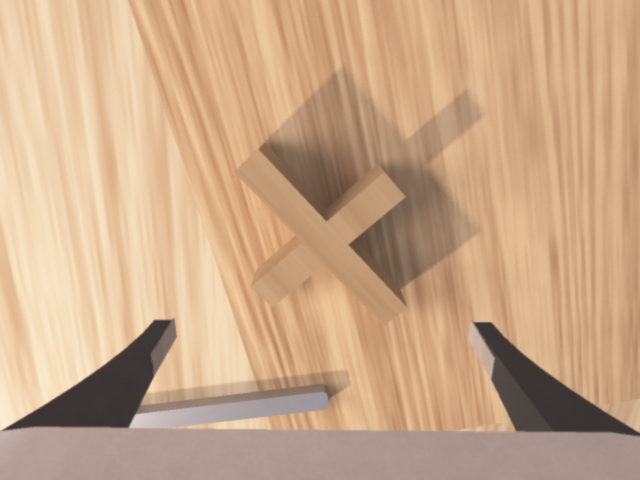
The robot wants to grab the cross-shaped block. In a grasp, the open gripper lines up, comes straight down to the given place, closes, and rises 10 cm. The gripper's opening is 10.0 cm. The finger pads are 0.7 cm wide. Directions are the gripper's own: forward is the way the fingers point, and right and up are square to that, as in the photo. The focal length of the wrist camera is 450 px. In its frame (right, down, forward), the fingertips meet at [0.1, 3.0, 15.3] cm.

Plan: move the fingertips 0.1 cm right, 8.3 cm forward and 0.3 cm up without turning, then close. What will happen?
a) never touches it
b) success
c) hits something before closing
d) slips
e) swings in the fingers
b

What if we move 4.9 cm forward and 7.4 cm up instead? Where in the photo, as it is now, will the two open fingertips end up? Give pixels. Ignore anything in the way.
[195, 95] and [453, 96]

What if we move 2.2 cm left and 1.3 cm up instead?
[104, 293] and [406, 295]
